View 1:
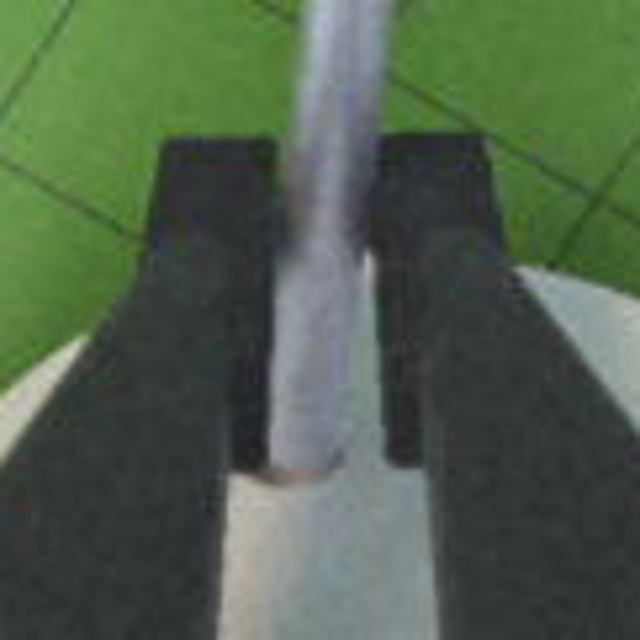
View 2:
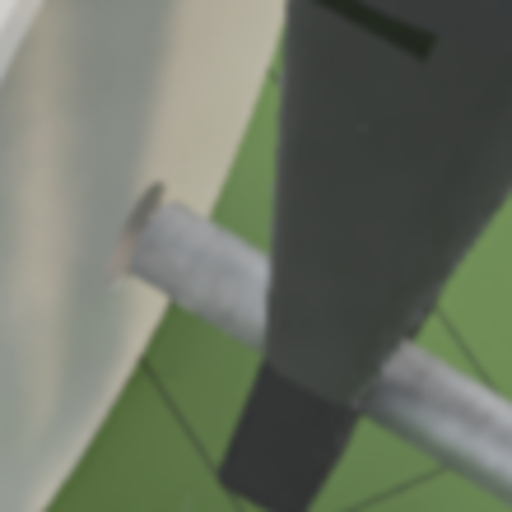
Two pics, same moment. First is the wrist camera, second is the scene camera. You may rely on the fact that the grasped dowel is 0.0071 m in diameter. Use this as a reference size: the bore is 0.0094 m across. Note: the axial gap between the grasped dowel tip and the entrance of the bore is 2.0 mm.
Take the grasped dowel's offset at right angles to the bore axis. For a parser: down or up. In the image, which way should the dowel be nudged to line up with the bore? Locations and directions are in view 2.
down
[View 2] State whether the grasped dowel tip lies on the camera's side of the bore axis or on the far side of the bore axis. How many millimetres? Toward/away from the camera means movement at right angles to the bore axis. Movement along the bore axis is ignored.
2.2 mm to the camera's side
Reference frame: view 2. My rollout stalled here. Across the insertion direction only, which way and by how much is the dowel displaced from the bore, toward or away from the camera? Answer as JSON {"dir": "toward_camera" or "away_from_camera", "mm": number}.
{"dir": "toward_camera", "mm": 2.2}
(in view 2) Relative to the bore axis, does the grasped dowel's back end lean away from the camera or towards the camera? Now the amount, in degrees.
4° towards
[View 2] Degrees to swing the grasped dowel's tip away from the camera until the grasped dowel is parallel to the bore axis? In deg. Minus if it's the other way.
-4
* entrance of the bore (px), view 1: (289, 440)
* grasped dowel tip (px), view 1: (297, 437)
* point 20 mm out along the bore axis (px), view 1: (286, 208)
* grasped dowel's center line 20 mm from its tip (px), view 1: (325, 201)
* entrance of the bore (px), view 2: (135, 237)
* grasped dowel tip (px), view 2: (154, 237)
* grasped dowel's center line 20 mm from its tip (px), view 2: (356, 360)
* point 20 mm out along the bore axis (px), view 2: (350, 337)
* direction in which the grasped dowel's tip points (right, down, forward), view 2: [-0.81, -0.52, 0.28]
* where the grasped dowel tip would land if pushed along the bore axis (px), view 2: (132, 227)
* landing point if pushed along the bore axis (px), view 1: (298, 460)
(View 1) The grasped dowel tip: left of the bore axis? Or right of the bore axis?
right
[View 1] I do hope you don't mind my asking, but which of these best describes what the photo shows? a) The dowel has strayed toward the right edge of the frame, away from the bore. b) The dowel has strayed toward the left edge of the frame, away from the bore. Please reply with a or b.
a
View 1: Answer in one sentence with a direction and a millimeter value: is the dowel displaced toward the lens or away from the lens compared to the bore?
It is displaced 2.2 mm toward the lens.
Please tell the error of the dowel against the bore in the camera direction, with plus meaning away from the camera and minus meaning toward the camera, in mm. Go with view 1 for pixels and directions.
-2.2 mm
